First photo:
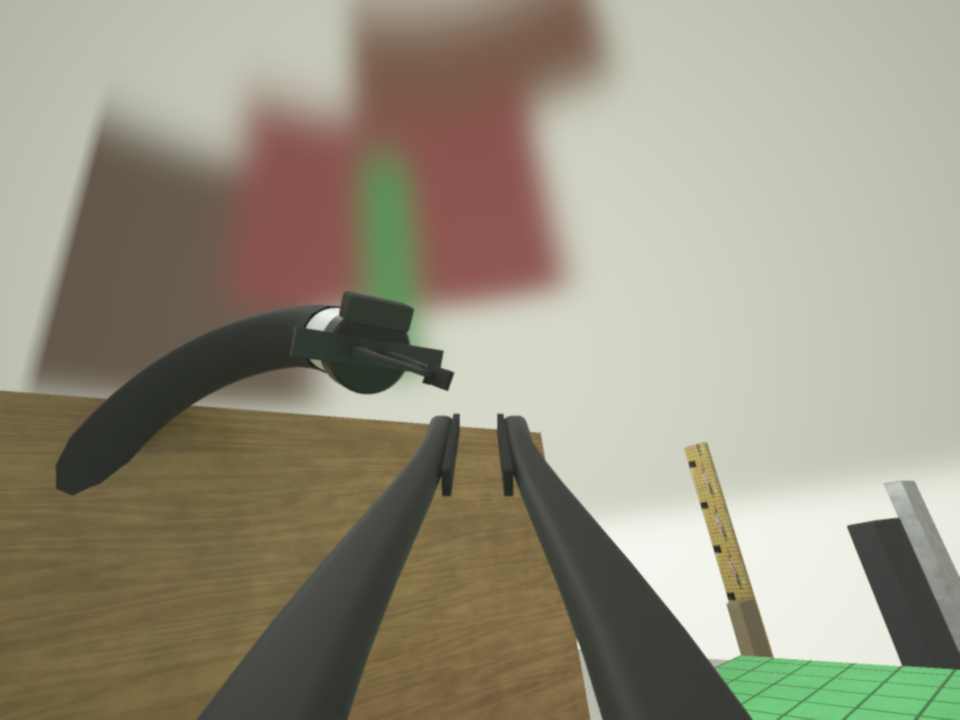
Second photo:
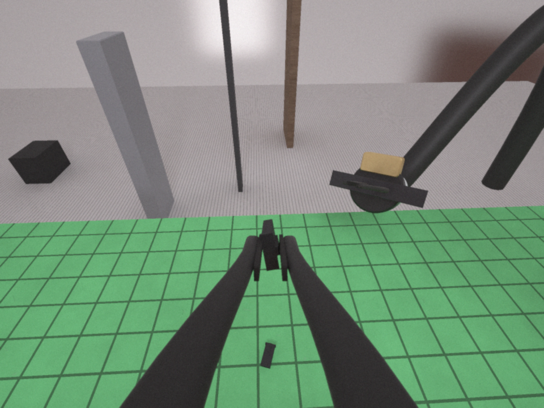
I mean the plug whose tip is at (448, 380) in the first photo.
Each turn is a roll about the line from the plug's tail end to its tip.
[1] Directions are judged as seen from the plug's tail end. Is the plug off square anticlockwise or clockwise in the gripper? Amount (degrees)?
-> anticlockwise, 10°
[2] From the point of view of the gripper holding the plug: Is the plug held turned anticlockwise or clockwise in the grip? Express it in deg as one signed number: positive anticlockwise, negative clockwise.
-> 10
